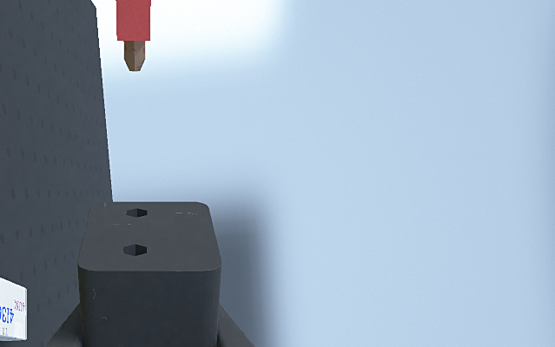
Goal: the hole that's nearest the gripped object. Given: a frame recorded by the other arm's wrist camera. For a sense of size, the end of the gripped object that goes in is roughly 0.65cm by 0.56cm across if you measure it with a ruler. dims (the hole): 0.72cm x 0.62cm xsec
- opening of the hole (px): (136, 212)
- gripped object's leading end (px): (134, 70)
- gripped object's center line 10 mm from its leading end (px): (134, 30)
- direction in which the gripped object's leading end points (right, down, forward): [0.00, 0.85, 0.53]
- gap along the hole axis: 41.4 mm
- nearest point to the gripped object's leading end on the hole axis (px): (135, 70)
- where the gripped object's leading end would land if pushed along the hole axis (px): (136, 212)

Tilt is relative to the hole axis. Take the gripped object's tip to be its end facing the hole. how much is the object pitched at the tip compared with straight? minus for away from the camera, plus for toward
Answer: -4.9°

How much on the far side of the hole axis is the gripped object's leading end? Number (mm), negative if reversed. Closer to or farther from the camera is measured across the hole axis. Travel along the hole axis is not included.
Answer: +0.1

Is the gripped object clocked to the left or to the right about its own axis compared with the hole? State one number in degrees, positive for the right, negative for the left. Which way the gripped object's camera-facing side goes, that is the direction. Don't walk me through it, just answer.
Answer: 0.0
